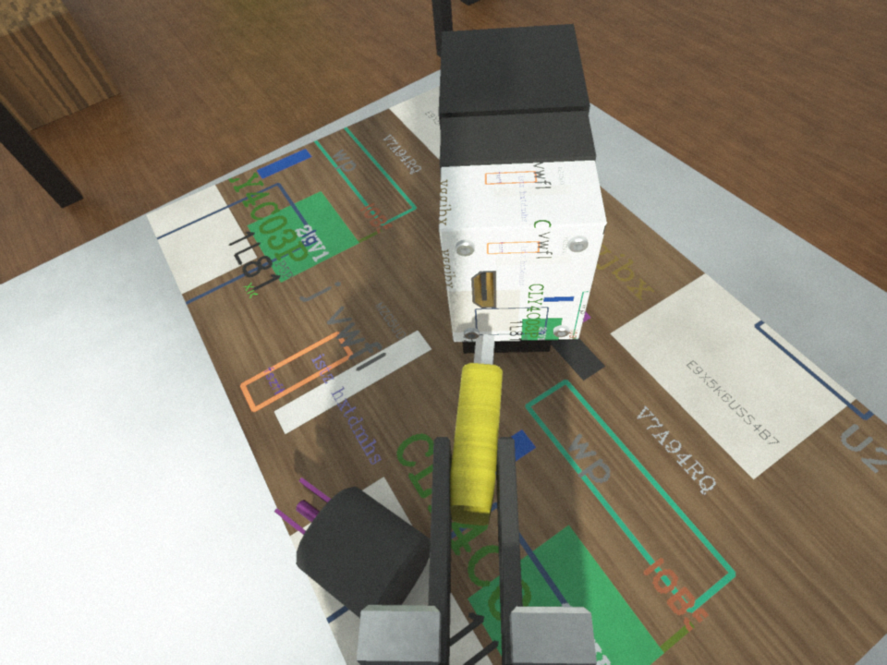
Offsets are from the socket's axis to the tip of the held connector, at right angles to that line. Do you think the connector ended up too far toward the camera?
No

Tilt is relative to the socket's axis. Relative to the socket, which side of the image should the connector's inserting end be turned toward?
Left
